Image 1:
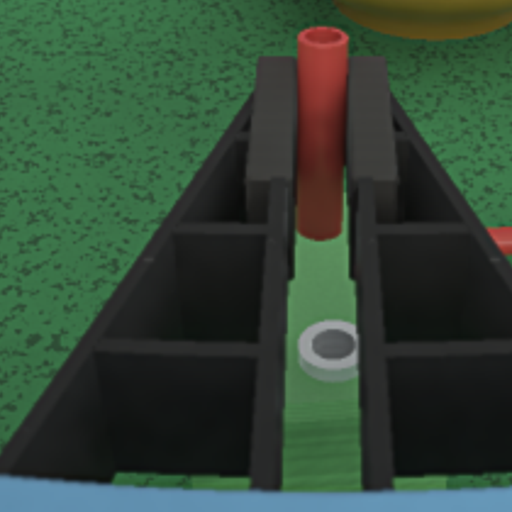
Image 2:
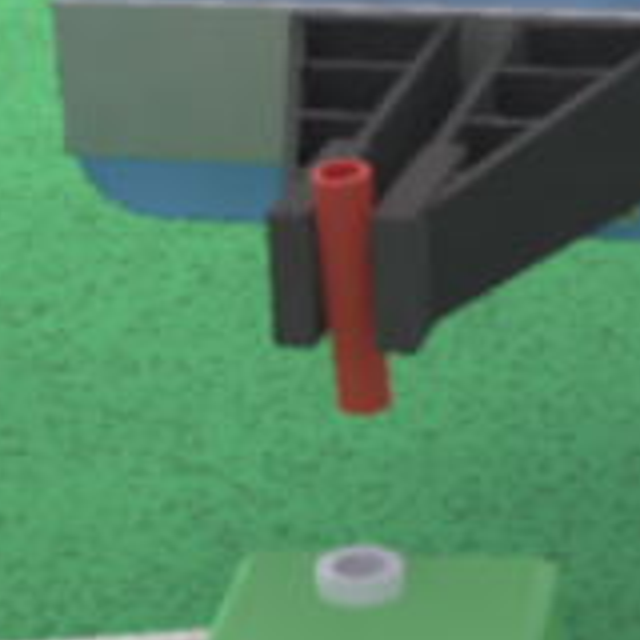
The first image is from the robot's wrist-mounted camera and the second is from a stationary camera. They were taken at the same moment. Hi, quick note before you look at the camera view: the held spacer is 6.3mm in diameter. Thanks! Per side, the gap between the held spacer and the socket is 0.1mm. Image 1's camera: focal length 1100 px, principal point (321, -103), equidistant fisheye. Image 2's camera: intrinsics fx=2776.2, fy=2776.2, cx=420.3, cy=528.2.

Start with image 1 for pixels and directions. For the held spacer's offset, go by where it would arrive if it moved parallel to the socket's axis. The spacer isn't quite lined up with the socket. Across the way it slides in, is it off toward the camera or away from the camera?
away

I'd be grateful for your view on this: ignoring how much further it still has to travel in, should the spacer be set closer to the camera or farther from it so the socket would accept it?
closer

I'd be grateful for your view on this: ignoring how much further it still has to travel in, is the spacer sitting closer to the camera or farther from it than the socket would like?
farther

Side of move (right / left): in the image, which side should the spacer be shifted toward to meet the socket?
Right

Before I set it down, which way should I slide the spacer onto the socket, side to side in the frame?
Right

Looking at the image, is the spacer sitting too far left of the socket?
Yes

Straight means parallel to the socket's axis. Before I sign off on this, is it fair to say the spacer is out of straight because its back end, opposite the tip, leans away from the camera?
Yes

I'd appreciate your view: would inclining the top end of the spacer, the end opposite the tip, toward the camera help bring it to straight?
Yes

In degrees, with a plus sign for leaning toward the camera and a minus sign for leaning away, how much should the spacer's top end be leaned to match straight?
+6.7°
